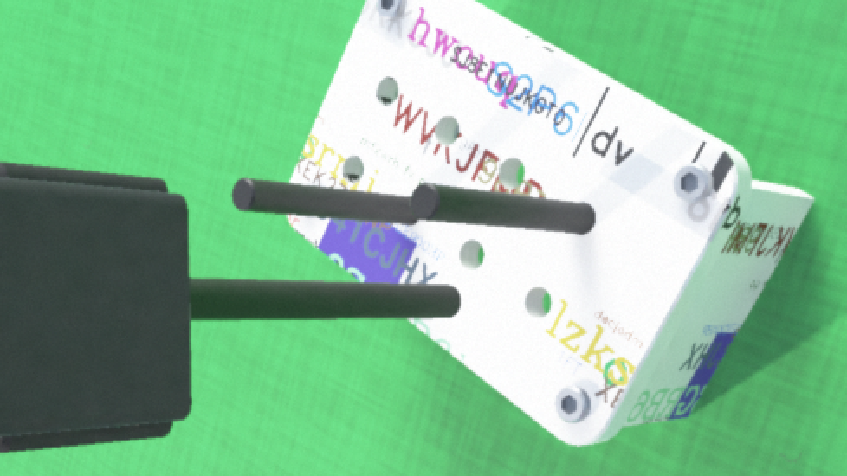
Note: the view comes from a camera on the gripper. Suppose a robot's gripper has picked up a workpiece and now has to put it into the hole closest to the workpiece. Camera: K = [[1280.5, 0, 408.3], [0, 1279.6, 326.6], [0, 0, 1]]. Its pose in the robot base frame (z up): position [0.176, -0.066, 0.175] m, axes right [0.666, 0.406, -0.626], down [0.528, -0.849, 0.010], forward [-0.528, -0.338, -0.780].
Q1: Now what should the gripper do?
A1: It's lined up and straight, so guide it straight in.

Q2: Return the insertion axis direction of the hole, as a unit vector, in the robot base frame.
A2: [0.00, 0.00, -1.00]

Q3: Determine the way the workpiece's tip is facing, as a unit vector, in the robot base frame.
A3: [0.00, 0.00, -1.00]

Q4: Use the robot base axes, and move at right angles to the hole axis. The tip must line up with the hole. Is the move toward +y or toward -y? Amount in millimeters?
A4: 0 mm

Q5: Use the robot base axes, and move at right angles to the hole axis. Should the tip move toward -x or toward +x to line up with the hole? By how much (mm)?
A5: 0 mm
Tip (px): [449, 301]
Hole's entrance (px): [538, 302]
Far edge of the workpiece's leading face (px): [435, 301]
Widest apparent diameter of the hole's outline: 33 px
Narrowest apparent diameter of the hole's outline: 28 px
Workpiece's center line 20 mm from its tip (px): [340, 300]
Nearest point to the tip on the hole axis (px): [449, 301]
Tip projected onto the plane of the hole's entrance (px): [538, 302]
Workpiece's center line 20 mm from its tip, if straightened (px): [340, 300]
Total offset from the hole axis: 0 mm
